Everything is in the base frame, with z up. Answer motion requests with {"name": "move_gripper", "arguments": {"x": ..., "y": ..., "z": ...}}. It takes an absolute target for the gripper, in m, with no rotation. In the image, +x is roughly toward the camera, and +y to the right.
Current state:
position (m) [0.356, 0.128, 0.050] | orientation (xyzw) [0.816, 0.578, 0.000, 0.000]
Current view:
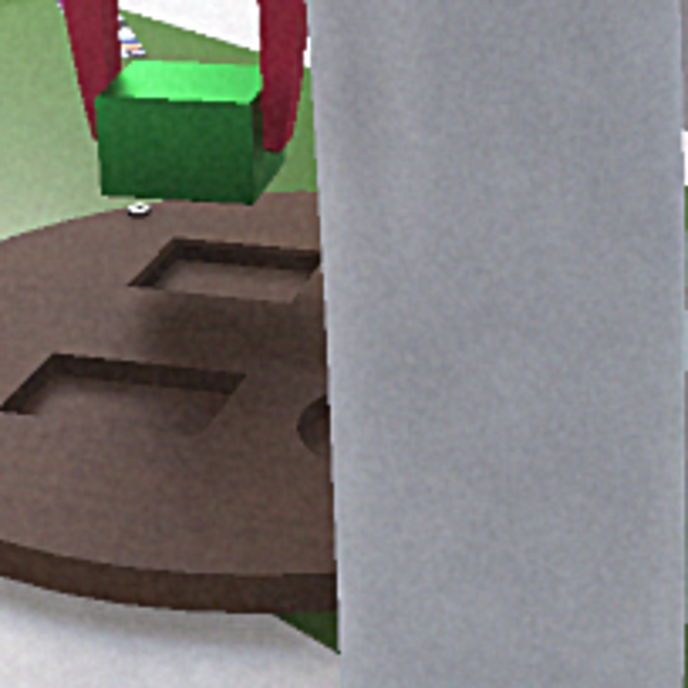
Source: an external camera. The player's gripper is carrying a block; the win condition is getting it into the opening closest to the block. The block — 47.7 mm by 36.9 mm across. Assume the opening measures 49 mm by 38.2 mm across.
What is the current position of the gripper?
[0.356, 0.128, 0.050]

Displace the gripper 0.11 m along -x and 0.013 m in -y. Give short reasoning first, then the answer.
Now at [0.356, 0.128, 0.050]
Move by [-0.110, -0.013, 0.000]
x: 0.356 - 0.110 = 0.246
y: 0.128 - 0.013 = 0.115
z: 0.050 + 0.000 = 0.050
=> {"name": "move_gripper", "arguments": {"x": 0.246, "y": 0.115, "z": 0.050}}

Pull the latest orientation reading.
[0.816, 0.578, 0.000, 0.000]
